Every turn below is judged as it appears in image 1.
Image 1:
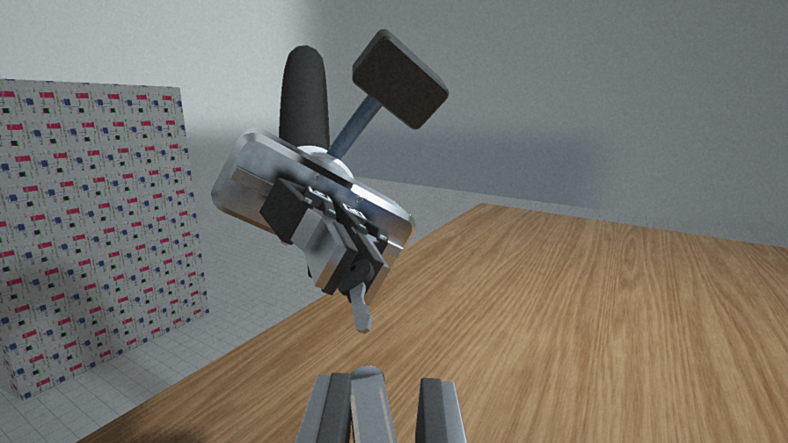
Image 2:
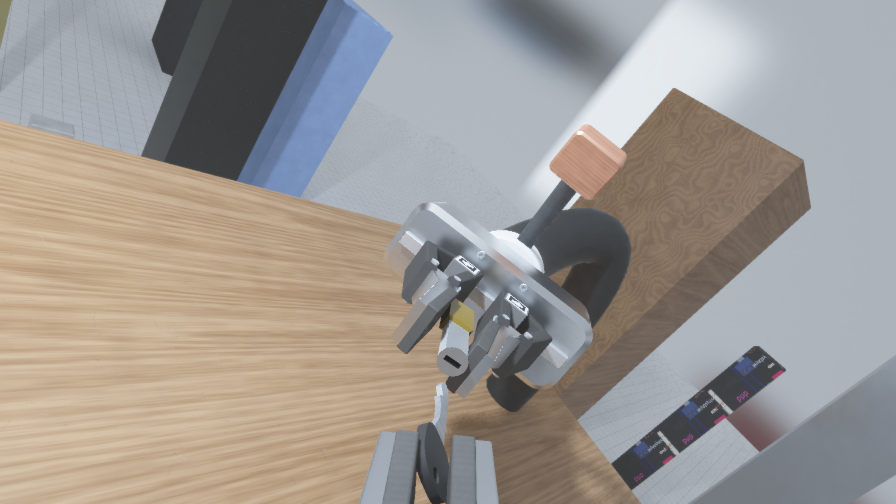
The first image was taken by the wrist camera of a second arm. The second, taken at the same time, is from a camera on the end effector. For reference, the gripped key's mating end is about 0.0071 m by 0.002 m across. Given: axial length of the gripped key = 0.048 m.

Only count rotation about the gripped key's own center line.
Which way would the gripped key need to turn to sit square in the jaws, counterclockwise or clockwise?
Counterclockwise
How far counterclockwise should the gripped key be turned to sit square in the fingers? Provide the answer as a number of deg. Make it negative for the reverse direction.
25
